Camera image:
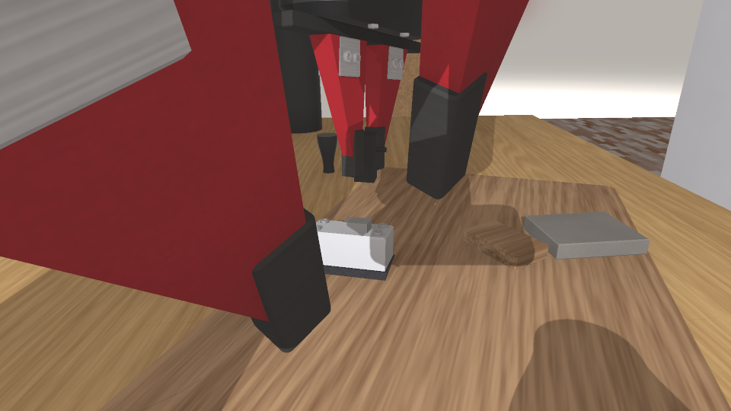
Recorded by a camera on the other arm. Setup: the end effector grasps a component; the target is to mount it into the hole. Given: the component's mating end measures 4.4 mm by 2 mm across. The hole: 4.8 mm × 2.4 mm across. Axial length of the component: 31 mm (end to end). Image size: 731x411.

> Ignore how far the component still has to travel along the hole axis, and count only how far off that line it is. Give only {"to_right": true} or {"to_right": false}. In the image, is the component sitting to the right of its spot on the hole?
{"to_right": true}
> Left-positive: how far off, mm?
-4.4 mm
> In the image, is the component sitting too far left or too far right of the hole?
Right
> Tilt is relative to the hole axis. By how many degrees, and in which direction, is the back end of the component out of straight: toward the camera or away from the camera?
8°, toward the camera
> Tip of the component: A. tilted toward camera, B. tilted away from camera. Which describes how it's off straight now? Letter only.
B
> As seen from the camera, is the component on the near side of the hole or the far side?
far
